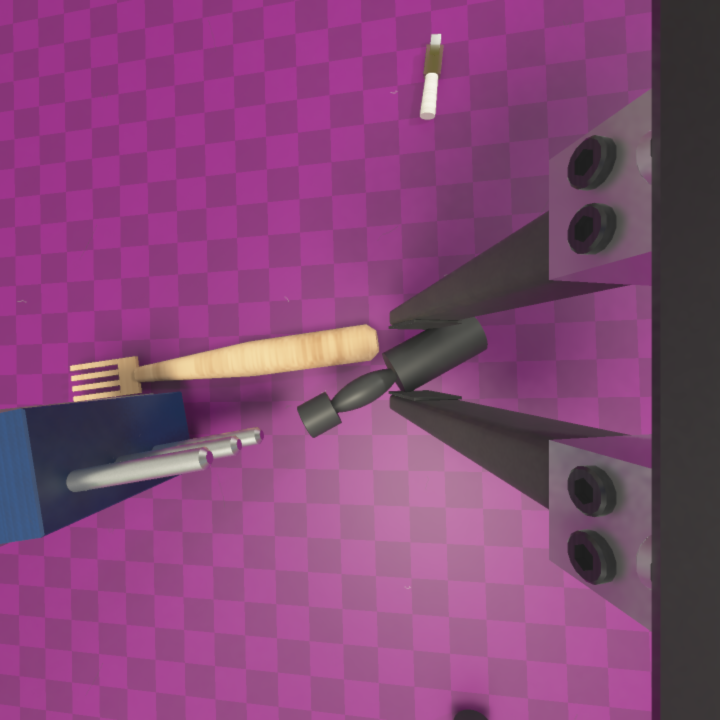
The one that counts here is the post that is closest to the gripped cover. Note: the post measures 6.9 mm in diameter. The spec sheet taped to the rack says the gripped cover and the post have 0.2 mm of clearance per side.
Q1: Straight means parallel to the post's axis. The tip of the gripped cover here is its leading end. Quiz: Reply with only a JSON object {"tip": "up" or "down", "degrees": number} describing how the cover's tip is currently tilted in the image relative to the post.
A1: {"tip": "down", "degrees": 18.6}

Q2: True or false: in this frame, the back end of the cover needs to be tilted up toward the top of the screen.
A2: False

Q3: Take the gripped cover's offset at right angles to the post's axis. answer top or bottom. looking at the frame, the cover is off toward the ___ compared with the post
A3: top

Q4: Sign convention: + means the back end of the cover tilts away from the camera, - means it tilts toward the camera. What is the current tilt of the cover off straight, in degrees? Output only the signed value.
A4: +10.6
